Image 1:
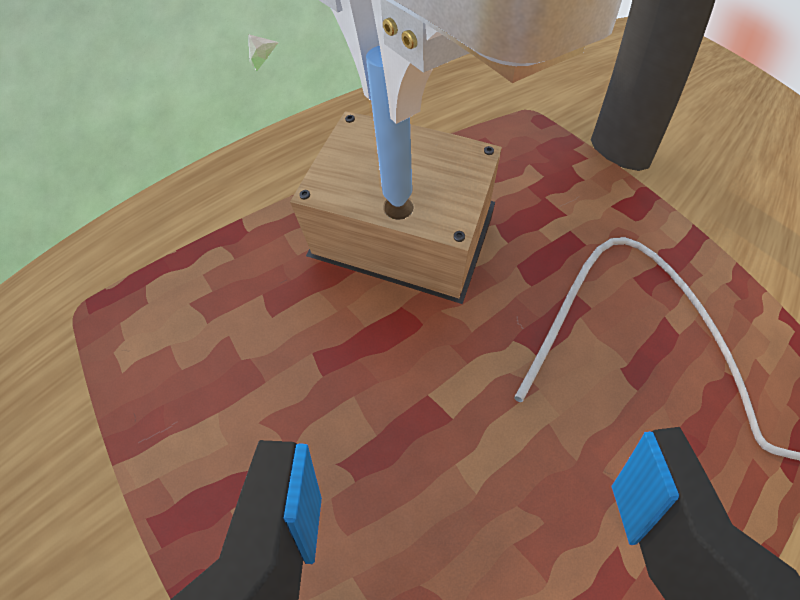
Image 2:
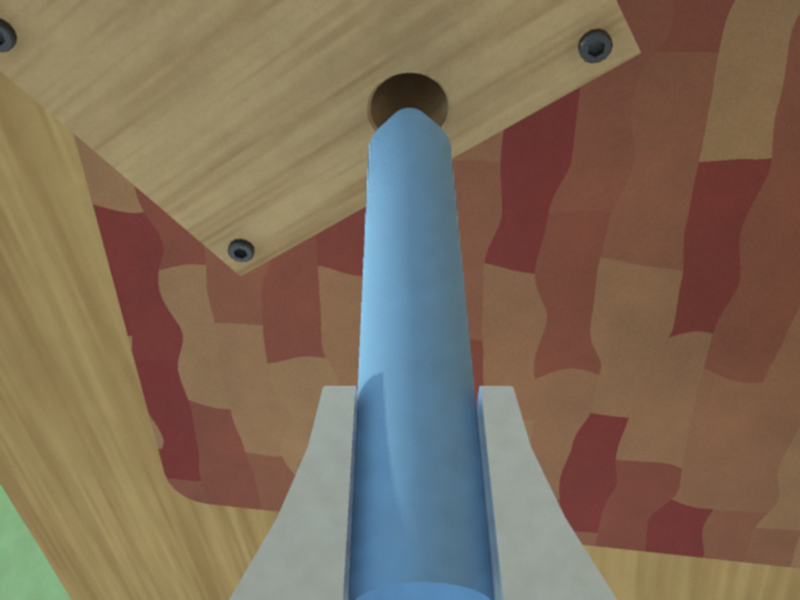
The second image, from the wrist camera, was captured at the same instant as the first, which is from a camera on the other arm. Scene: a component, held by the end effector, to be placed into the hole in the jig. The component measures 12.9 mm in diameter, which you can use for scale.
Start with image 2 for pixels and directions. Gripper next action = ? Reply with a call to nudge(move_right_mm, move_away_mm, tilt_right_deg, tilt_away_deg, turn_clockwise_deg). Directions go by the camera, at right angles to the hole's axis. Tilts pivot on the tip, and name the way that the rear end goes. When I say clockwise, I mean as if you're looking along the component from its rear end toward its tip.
nudge(0.1, 0.0, 0, 0, 0)
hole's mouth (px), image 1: (398, 206)
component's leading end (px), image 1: (398, 200)
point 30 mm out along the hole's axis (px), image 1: (395, 163)
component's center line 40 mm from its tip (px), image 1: (393, 137)
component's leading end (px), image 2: (409, 125)
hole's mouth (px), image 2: (409, 110)
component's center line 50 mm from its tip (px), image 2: (415, 362)
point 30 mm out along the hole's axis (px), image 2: (411, 224)
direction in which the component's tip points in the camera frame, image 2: [0.00, -0.71, 0.70]
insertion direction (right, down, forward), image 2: [0.00, -0.71, 0.70]
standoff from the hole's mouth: 4.7 mm
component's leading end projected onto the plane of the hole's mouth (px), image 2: (408, 110)
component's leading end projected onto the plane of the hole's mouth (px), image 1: (398, 206)
